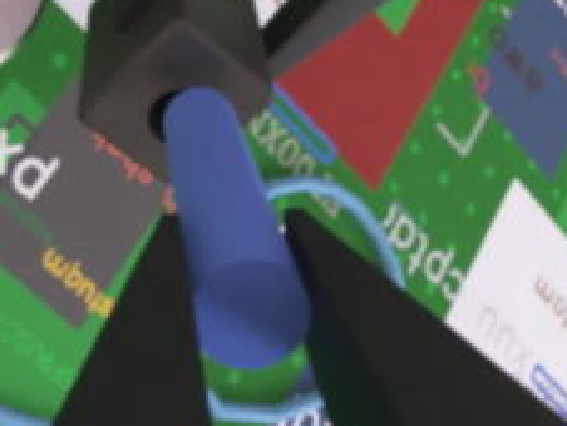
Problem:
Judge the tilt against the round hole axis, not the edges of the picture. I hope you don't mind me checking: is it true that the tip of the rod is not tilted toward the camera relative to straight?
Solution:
Yes
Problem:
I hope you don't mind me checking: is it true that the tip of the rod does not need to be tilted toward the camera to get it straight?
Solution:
No
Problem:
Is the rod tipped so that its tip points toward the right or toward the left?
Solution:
Its tip points toward the left.
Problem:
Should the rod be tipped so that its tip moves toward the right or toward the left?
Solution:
Its tip should move toward the right.
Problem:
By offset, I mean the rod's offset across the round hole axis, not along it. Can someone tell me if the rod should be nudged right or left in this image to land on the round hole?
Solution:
It should be nudged left.
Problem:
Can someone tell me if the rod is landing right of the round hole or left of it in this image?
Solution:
It's landing right of it.
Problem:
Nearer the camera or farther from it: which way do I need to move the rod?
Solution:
Farther from it.
